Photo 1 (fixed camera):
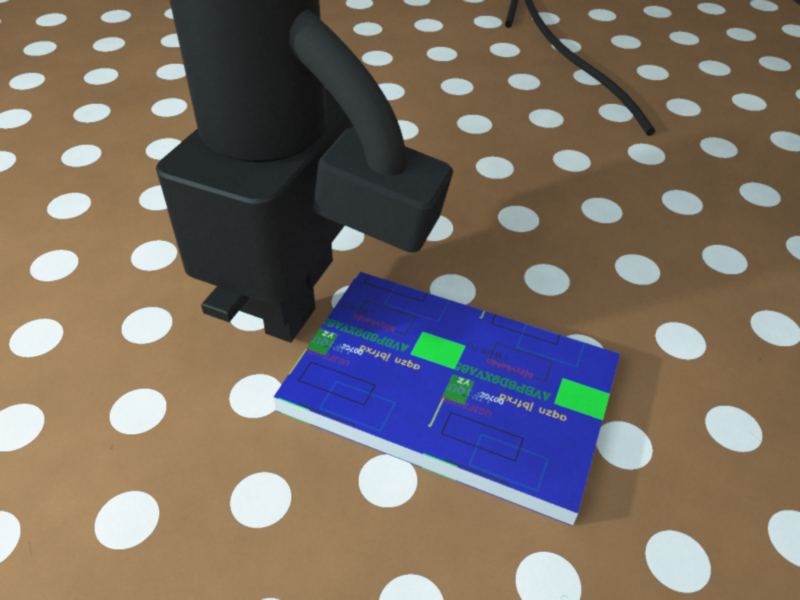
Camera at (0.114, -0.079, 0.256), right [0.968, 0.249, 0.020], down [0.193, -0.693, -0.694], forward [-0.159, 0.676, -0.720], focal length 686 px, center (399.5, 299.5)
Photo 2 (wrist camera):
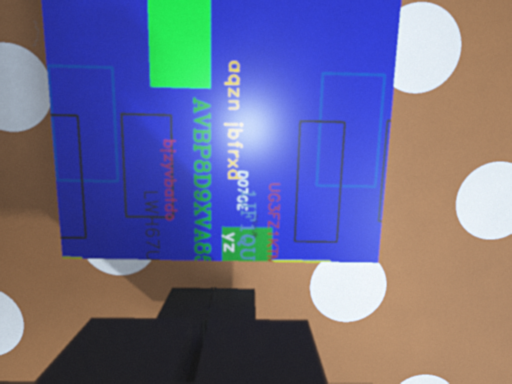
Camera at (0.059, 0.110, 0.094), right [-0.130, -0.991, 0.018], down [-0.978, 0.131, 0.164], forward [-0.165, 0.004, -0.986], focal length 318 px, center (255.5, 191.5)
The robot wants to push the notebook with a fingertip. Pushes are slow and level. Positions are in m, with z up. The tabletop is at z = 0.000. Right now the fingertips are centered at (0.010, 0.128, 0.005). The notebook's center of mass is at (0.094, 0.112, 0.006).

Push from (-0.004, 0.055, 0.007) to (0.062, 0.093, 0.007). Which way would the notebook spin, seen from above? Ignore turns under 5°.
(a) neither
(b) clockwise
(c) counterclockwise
b
